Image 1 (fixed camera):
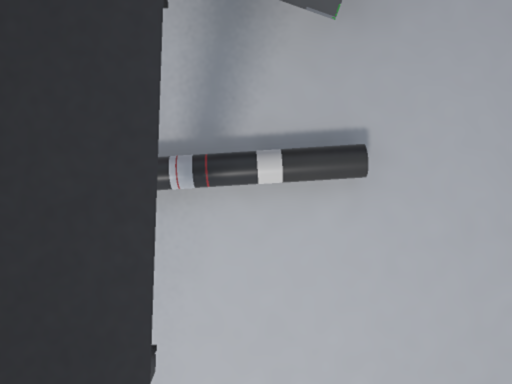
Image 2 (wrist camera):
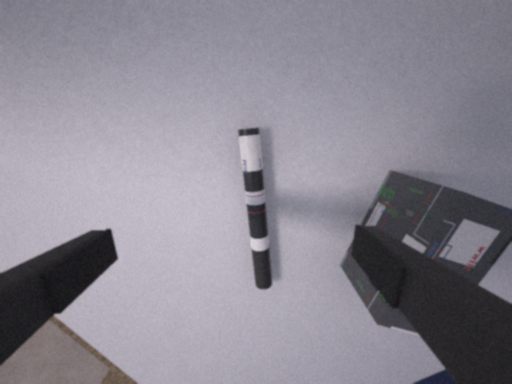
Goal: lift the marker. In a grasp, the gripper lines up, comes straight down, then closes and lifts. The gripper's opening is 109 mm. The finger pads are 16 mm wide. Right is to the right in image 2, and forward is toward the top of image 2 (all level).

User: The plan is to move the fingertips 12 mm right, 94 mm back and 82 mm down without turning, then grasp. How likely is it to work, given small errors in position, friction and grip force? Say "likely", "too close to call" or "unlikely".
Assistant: too close to call

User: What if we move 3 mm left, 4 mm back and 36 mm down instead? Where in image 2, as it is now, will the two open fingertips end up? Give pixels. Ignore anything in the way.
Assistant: [147, 218] and [320, 216]

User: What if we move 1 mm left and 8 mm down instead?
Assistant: [123, 234] and [342, 231]

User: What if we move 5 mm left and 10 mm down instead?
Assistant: [119, 233] and [334, 229]

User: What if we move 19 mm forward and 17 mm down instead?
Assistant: [130, 193] and [342, 190]

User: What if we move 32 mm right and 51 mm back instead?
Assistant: [193, 328] and [398, 324]

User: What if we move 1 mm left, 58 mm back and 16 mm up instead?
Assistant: [117, 371] and [349, 367]

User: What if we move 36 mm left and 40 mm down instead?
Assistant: [99, 210] and [269, 208]

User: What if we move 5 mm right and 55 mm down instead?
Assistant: [171, 203] and [324, 200]
